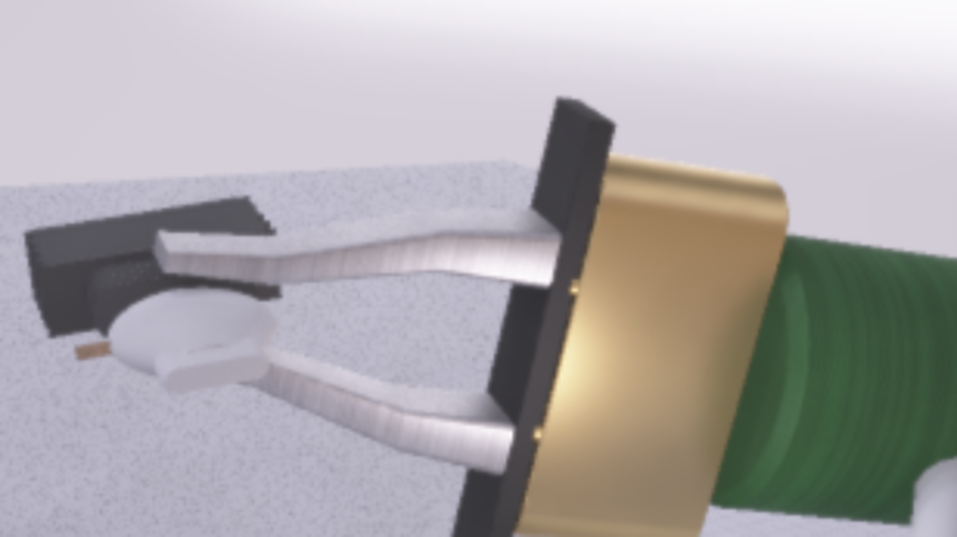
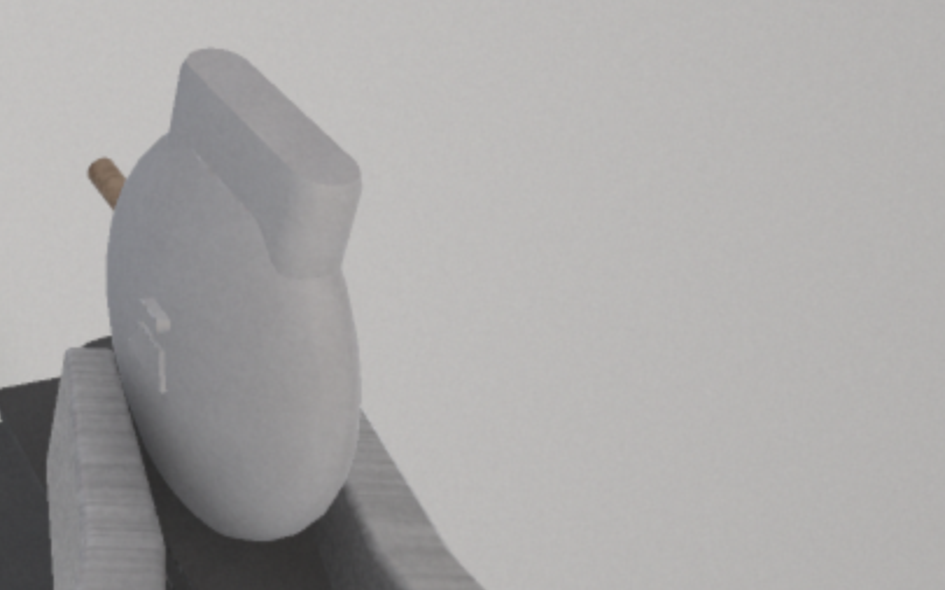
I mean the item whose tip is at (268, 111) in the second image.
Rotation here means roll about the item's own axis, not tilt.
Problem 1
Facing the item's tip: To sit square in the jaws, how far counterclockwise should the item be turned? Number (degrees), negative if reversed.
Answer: -16

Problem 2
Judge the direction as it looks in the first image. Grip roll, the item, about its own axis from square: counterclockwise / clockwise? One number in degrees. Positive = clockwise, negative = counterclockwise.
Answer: -16

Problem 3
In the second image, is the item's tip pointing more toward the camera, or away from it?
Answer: toward

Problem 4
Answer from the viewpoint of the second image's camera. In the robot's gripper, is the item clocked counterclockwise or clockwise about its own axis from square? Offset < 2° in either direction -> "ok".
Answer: counterclockwise

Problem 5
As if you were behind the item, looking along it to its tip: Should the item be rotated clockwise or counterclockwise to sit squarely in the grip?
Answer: counterclockwise
